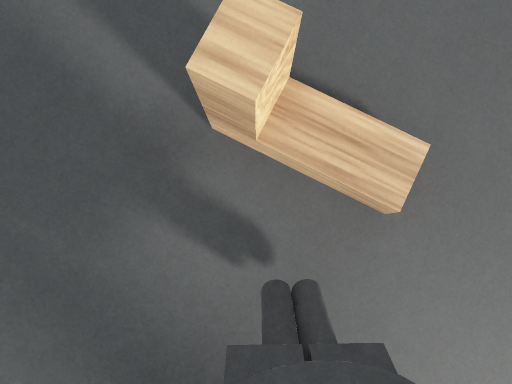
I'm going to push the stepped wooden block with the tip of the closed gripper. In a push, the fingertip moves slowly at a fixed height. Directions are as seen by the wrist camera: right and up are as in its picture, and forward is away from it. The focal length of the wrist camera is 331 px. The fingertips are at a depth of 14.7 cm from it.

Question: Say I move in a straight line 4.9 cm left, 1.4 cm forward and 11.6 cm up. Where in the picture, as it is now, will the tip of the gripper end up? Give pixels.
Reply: (187, 41)

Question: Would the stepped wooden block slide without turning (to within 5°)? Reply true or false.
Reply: false
